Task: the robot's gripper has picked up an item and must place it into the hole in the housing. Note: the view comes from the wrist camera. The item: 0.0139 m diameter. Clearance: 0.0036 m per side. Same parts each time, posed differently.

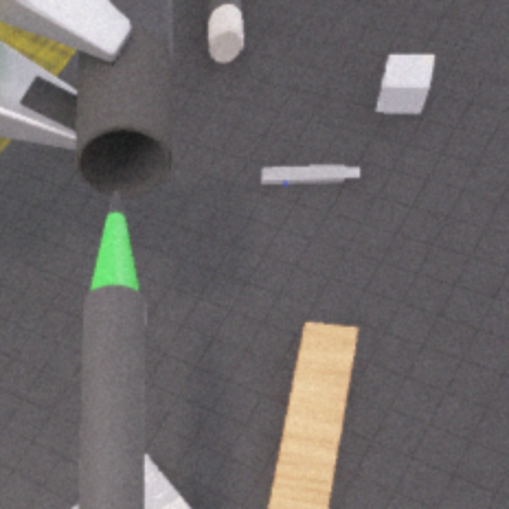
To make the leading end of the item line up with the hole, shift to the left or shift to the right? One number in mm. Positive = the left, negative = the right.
-1.6
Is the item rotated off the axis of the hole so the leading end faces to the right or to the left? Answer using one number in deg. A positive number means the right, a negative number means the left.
0
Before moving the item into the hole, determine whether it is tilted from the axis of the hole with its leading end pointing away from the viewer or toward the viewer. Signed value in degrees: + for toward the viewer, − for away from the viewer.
-5
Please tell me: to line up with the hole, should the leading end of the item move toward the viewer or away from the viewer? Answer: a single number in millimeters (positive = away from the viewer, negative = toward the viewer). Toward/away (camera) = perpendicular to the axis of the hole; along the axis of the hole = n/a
+2.7
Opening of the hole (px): (123, 165)
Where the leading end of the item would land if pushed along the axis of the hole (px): (117, 156)

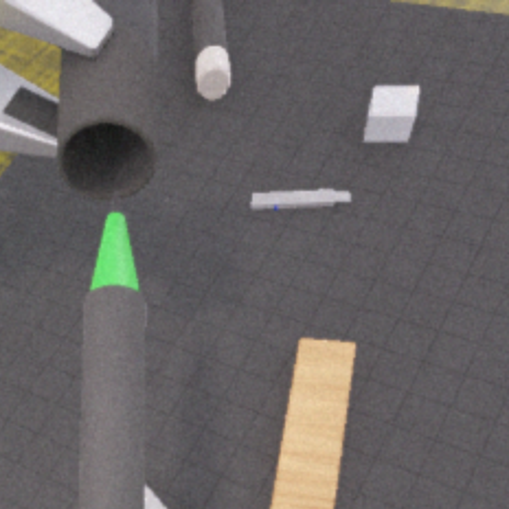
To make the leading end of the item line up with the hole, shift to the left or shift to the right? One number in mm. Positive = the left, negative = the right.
+2.4
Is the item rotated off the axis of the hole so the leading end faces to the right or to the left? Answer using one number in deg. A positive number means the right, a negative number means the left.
0
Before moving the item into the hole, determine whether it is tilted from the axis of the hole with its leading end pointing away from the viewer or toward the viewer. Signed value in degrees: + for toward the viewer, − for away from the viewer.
0
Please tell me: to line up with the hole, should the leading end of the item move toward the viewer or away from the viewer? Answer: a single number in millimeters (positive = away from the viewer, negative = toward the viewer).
-2.6
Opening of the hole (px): (106, 163)
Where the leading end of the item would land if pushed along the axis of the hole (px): (116, 173)

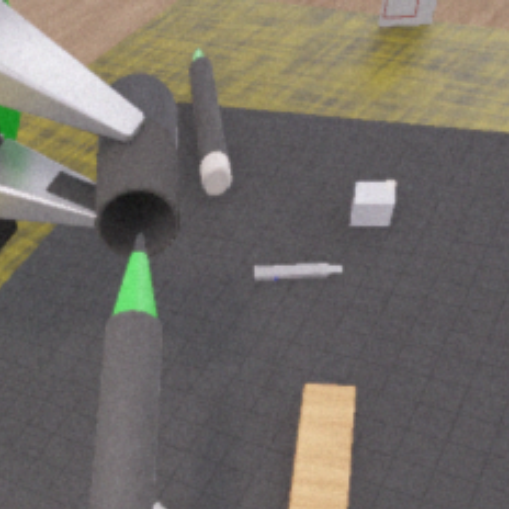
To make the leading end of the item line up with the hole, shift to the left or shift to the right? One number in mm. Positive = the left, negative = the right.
+0.8
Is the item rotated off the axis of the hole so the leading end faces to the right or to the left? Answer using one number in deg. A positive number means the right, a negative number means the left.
+3
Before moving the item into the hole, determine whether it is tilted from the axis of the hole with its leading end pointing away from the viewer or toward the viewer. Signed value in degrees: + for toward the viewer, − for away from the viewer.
+1
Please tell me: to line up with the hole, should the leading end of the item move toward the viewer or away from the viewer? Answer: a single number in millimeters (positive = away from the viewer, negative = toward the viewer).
+5.3
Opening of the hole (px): (137, 225)
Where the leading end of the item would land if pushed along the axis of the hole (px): (140, 208)
